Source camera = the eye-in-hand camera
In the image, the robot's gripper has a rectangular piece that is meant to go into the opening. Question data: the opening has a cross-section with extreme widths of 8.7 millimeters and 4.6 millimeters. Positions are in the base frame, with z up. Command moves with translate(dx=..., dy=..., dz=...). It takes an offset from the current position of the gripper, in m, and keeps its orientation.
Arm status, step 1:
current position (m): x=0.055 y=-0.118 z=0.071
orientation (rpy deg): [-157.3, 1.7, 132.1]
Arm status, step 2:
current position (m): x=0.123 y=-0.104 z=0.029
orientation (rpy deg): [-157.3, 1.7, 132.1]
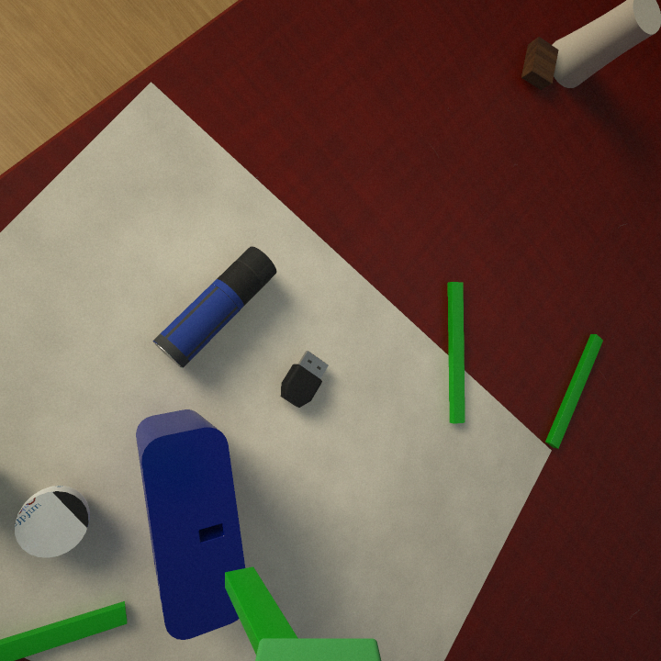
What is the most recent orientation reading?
[-157.3, 1.7, 132.1]
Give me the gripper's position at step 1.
x=0.055 y=-0.118 z=0.071
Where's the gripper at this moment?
x=0.123 y=-0.104 z=0.029
